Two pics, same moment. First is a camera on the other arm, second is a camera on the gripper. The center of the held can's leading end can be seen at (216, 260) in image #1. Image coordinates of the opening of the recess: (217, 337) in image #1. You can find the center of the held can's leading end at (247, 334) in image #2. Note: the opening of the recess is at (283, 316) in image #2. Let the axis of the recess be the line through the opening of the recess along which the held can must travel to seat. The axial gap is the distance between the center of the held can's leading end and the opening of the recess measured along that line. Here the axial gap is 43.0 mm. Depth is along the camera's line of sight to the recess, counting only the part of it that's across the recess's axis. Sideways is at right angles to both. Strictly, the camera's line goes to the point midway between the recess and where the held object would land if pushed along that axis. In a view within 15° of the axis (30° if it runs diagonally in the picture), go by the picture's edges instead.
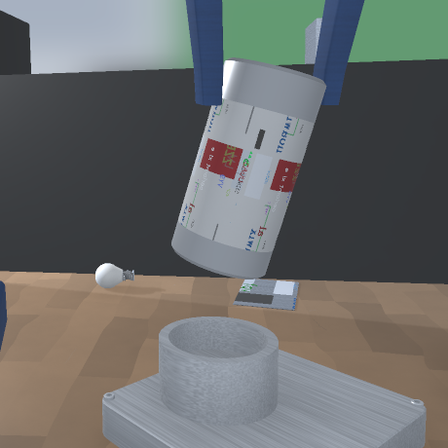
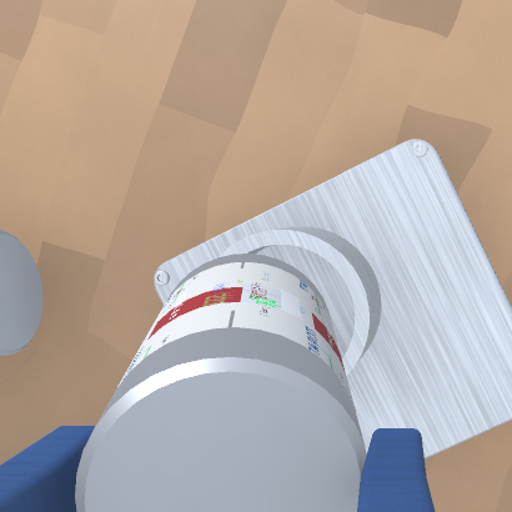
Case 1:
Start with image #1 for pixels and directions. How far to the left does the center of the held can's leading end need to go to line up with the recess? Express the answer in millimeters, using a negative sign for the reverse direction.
-0.3
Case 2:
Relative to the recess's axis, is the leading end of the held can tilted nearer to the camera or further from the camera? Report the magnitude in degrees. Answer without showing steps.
0°
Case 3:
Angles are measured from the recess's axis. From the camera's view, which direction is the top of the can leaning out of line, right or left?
Right
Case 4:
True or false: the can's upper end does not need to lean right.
true
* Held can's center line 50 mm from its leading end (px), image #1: (243, 172)
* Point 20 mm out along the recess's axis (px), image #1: (217, 302)
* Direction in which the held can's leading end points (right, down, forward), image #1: [-0.26, 0.95, 0.17]
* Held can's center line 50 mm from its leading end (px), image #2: (241, 390)
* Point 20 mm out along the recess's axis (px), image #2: (268, 325)
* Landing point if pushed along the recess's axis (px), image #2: (283, 313)
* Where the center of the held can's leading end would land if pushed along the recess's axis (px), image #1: (216, 336)
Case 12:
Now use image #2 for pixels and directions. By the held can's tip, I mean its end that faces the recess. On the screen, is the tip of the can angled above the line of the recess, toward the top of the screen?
Yes
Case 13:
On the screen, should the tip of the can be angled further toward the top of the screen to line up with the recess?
No
